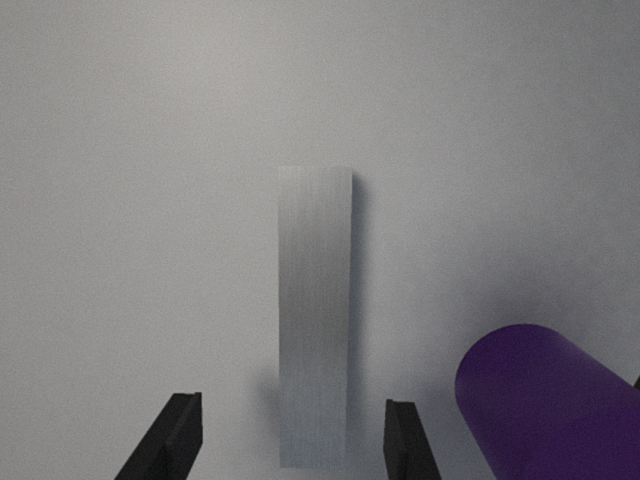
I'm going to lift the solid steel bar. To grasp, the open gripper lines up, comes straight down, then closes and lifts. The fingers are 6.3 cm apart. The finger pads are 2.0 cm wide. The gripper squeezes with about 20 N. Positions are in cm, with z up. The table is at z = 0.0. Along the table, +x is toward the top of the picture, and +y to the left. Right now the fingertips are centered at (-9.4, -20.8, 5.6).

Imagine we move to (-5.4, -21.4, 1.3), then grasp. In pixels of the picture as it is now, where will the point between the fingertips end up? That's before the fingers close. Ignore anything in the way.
(315, 275)

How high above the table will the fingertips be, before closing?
1.3 cm

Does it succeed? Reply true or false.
true
